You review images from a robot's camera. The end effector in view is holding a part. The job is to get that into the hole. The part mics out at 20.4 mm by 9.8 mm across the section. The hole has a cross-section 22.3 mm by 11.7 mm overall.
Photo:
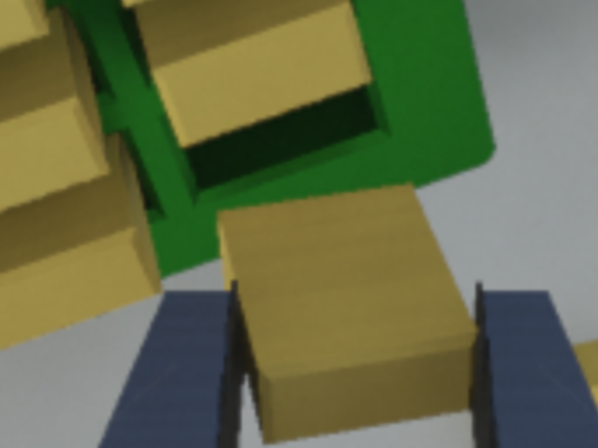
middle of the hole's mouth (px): (278, 127)
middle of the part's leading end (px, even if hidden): (315, 230)
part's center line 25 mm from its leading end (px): (369, 388)
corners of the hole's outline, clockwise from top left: (170, 120), (359, 54), (381, 134), (201, 198)
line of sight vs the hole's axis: 36°
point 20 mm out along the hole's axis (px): (318, 233)
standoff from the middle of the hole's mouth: 18 mm
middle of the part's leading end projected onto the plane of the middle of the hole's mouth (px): (279, 135)
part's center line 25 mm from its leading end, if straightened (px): (376, 393)

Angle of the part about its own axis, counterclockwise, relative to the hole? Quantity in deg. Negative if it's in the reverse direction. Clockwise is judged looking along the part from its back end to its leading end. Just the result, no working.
-13

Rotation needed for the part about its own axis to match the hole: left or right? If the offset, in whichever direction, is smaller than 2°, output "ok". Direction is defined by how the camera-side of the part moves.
left

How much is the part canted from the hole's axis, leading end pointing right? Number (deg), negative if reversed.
1

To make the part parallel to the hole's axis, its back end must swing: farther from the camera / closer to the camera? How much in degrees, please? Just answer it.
farther, 2°

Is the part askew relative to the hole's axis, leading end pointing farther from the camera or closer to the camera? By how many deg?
farther, 2°

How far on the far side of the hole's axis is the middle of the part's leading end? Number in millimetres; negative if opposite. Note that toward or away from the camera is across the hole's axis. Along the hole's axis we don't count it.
1

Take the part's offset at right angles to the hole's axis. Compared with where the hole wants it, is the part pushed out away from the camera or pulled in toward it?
Pushed out

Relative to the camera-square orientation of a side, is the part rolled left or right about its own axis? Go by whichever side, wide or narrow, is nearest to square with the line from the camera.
right
